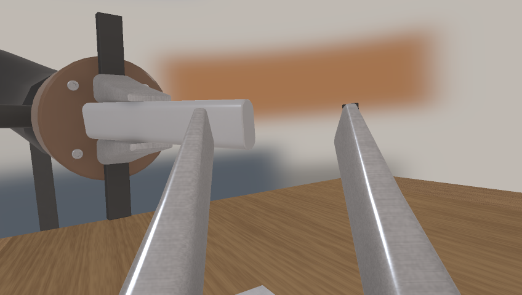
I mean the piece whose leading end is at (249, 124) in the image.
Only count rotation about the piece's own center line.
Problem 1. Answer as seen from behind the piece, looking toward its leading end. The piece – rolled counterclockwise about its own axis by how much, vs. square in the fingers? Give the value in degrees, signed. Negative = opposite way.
-7

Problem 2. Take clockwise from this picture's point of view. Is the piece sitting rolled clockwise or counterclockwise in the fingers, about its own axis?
Counterclockwise

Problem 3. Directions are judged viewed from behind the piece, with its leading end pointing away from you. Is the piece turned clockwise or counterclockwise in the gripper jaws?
Clockwise
